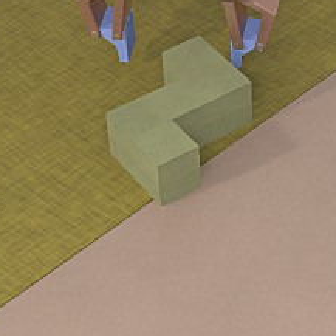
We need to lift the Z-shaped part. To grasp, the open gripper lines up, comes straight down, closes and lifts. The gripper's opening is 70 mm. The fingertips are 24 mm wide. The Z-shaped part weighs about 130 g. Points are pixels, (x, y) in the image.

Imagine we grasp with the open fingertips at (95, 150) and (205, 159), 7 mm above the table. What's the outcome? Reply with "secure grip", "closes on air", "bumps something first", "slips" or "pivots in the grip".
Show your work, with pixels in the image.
Way in: clear.
The fingers overlap it by 27 mm from their tips.
Width at the pads: 57 mm
Once gripped, the pads press on it about 25° from head-on.
Weight: about 130 g
Center of mass: (181, 117), 30 mm horizontally from the middle of where it's gripped
The pads can hold that.
Answer: secure grip
